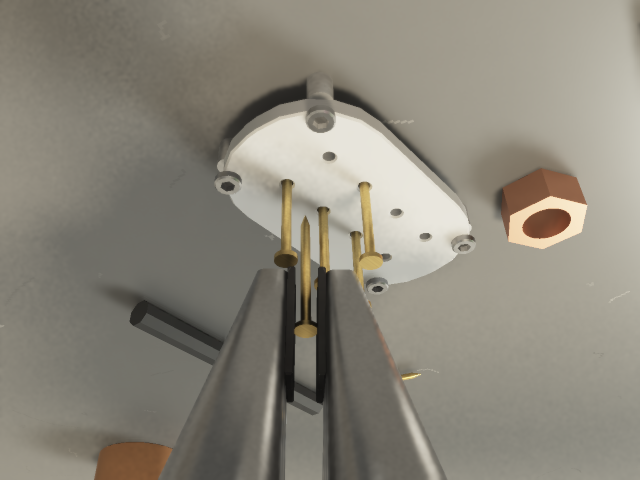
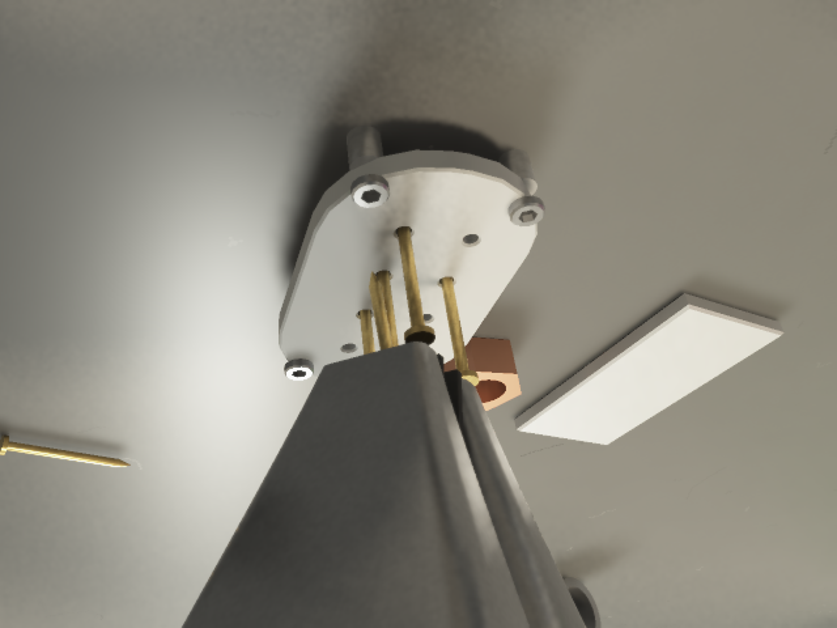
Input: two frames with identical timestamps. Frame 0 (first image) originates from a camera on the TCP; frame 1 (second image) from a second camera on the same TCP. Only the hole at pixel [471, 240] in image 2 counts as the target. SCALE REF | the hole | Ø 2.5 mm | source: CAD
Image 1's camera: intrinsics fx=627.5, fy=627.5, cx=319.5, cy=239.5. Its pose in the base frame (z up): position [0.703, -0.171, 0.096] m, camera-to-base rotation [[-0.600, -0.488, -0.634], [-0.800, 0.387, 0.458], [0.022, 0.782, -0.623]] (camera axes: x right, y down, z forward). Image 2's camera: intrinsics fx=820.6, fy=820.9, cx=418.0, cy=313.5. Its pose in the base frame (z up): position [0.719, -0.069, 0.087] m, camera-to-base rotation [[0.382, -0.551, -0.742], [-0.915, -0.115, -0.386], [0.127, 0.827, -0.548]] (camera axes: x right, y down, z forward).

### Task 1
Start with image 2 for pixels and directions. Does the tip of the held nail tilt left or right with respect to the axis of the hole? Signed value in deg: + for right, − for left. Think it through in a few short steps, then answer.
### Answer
Tip at (372, 271)
10 mm back along its center line: (382, 323)
If it were straight, that would be at (378, 325)
The difference has a component of 3.6 px right
At about 6.71 px/mm, that's 3.6 / 6.71 = 0.5 mm
Its rear end leans asin(0.5 / 10) = 3° that way, so its tip points left
So: -3

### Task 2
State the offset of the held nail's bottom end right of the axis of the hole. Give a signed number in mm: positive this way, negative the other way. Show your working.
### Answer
Tip at (372, 271), hole at (471, 240)
Gap along the axis ≈ 1.3 mm
Pushed straight in, it lands at (371, 265)
Its miss has a component of 102.3 px left
Scale that way ≈ 6.44 px/mm
Offset = 102.3 / 6.44 = 15.9 mm
So: -15.9

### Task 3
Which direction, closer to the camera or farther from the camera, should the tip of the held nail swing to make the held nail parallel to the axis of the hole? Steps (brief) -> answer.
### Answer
Tip at (372, 271)
10 mm back along its center line: (382, 323)
If it were straight, that would be at (378, 325)
The difference has a component of 1.0 px closer to the camera
At about 3.67 px/mm, that's 1.0 / 3.67 = 0.3 mm
Its rear end leans asin(0.3 / 10) = 2° that way, so its tip points farther from the camera
So: closer

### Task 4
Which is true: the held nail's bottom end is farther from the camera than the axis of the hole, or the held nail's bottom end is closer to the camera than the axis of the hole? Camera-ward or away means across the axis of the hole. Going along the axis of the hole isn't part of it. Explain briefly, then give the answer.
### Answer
Image 2: tip at (372, 271), hole at (471, 240)
Image 1: tip at (305, 215), hole at (328, 157)
Let g be the gap along the axis, d the offset away from image 2's camera, and s the offset to the right in image 2
s ≈ -15.9 mm
In image 2 it looks 1.5 mm out along the axis: 0.79 g + 0.61 d + 0.05 s = 1.5
In image 1 it looks -5.4 mm across the axis (right is positive): 0.89 d + 0.46 s = -5.4
Solving: g = 1.2 mm, d = 2.2 mm
So: farther

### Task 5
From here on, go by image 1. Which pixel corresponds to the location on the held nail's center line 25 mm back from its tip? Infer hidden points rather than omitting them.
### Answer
(305, 314)

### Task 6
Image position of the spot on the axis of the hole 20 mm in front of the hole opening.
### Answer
(332, 240)

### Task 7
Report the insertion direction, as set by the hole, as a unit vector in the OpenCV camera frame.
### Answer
[-0.02, -0.78, 0.62]

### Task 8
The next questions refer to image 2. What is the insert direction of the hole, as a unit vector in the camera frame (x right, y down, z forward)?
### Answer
[-0.13, -0.83, 0.55]

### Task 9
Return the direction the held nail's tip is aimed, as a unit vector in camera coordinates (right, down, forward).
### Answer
[-0.18, -0.80, 0.57]

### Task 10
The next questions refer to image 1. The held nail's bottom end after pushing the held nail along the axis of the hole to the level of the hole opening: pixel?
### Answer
(305, 211)

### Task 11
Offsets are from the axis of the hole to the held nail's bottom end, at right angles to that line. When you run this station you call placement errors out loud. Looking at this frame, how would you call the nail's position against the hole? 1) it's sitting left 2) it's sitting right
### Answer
1
